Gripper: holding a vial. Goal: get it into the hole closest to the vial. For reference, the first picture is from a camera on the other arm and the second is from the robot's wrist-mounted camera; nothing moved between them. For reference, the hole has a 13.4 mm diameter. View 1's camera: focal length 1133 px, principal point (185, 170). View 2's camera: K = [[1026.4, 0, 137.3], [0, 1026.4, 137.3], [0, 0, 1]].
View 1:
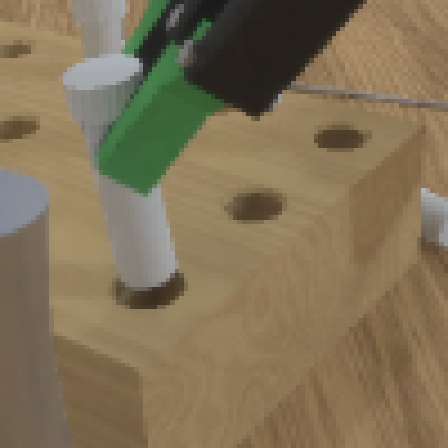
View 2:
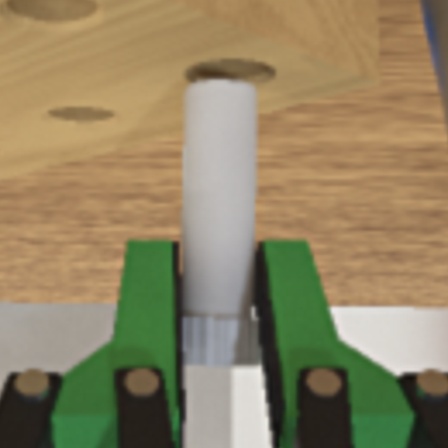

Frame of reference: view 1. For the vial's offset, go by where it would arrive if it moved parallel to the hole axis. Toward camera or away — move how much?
2 mm toward the camera.

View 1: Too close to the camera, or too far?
Too far.

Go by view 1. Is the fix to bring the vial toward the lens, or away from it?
Toward the lens, 2 mm.

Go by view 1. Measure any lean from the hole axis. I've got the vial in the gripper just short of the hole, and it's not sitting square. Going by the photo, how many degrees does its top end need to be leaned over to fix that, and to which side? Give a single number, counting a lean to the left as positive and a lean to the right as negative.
-6°
